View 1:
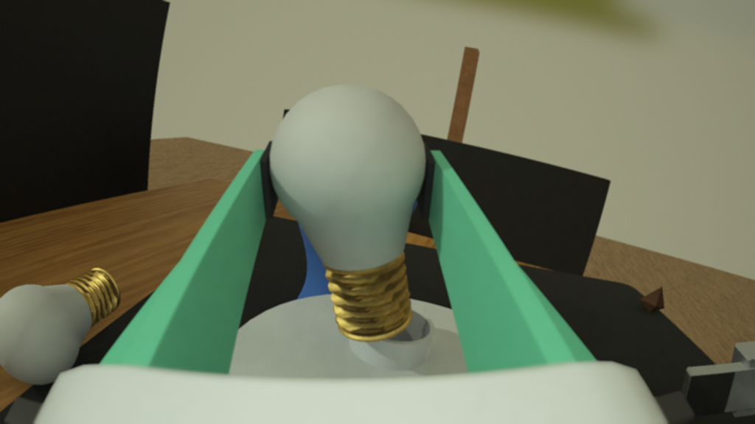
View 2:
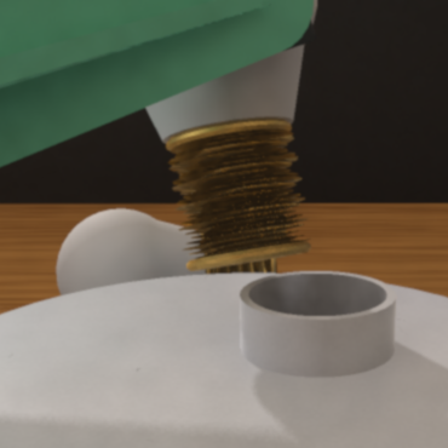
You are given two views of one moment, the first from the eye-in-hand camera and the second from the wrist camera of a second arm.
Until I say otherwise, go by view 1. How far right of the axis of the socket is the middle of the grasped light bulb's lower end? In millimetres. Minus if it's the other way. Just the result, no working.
-6.8

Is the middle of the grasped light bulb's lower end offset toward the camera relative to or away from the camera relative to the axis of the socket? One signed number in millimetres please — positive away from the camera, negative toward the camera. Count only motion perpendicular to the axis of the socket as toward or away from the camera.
-12.3

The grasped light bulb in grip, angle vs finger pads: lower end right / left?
Right

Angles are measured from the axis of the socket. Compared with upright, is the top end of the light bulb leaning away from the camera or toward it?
toward

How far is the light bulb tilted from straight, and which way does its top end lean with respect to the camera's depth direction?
6 degrees, top end toward the camera
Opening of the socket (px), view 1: (394, 321)
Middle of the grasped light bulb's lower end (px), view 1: (374, 321)
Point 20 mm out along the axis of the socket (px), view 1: (405, 272)
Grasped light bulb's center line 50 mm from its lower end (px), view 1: (350, 176)
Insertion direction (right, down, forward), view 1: [-0.18, 0.95, 0.25]
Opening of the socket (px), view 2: (317, 293)
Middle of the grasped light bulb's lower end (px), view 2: (249, 261)
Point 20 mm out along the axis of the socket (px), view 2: (318, 192)
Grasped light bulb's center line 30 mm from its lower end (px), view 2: (225, 111)
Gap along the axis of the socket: 5.3 mm
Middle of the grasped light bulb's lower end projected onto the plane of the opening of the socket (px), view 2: (250, 286)
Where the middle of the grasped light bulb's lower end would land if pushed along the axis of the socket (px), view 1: (372, 334)
